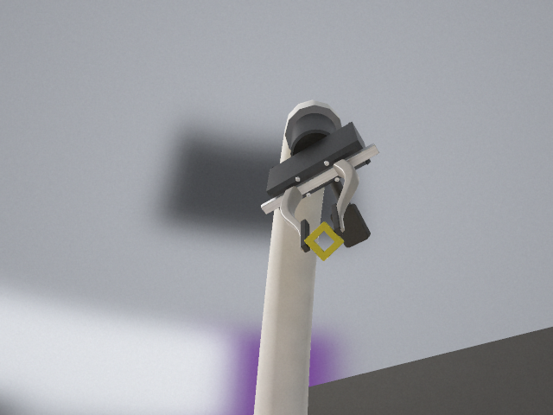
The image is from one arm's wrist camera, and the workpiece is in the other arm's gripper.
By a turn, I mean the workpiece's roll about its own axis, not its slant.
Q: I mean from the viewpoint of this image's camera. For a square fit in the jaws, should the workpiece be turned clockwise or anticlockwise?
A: clockwise
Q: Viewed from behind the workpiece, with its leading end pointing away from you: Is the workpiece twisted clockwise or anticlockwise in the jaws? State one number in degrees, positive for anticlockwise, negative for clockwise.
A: -17
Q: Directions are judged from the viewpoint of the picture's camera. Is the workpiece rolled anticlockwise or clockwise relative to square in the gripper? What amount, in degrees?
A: 17 deg anticlockwise
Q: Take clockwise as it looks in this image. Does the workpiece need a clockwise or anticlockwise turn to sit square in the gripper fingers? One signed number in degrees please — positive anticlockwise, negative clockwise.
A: -17
